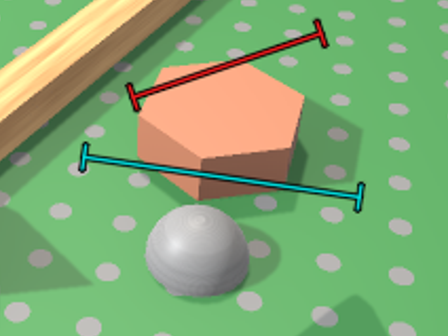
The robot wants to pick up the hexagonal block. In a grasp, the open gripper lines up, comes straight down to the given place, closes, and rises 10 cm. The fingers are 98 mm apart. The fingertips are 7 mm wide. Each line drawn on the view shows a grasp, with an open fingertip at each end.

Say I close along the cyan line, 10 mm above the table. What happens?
It slips out as the fingers close.
